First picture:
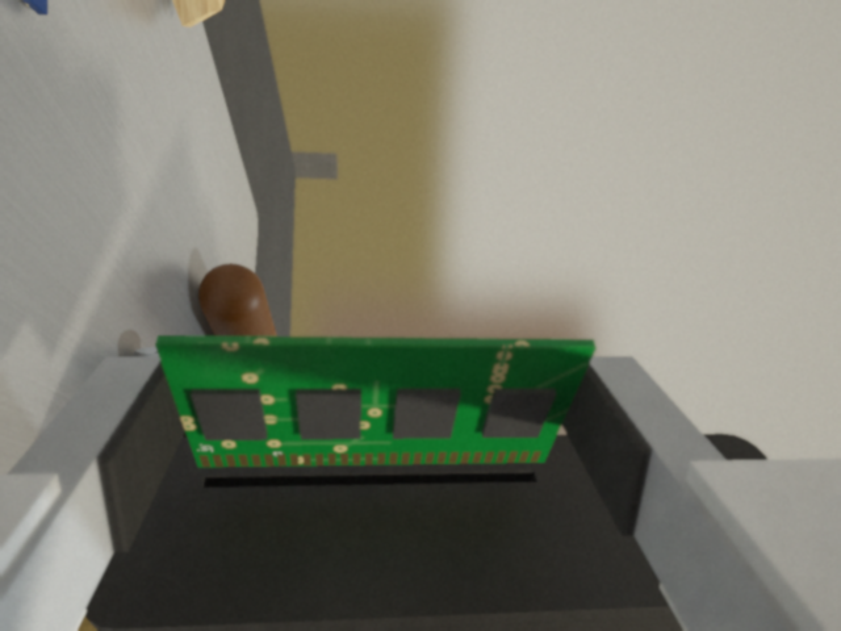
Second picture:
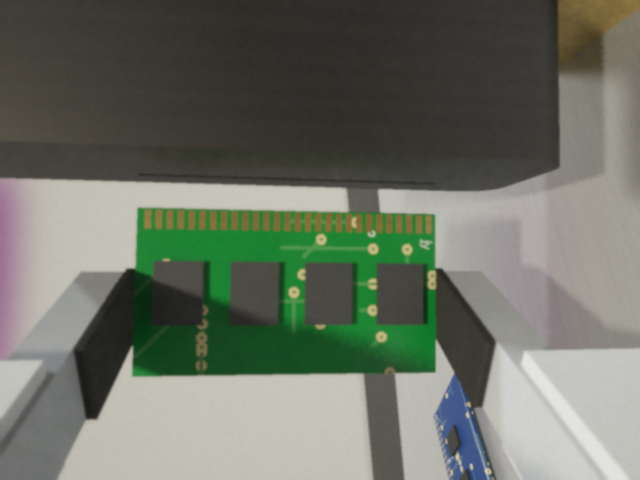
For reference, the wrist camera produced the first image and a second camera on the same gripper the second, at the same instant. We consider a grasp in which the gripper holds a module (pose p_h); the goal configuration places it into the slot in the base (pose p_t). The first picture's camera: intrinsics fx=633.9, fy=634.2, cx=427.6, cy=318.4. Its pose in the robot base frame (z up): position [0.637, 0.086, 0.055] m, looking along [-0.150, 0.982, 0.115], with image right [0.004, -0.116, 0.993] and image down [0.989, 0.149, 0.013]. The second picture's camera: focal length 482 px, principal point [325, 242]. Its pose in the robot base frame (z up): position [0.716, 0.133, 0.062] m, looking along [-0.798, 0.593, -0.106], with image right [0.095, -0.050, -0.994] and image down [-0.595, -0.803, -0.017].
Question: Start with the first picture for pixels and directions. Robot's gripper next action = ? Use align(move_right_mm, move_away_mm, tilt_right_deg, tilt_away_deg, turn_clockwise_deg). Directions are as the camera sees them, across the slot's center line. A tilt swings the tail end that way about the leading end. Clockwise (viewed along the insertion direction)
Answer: align(-0.1, 0.0, 0, 0, 0)
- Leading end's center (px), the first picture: [376, 461]
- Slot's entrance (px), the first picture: [374, 479]
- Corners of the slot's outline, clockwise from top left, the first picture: [208, 476], [531, 471], [533, 481], [206, 486]
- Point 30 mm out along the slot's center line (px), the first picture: [381, 374]
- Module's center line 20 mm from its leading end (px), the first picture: [381, 391]
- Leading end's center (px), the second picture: [290, 211]
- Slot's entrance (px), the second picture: [292, 179]
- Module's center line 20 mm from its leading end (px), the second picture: [289, 314]
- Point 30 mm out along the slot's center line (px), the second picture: [289, 334]
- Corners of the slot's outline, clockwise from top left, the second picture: [140, 173], [434, 183], [430, 184], [143, 175]
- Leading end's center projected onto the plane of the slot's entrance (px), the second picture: [291, 179]
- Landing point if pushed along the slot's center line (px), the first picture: [375, 479]
